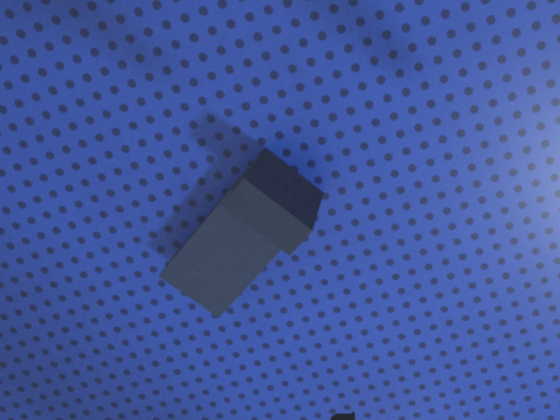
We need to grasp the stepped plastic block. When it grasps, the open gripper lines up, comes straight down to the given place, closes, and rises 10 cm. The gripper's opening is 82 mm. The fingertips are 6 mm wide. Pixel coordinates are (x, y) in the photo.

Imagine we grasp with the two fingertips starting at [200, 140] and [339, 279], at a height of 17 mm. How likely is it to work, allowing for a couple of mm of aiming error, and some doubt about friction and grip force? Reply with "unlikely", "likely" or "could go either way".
could go either way
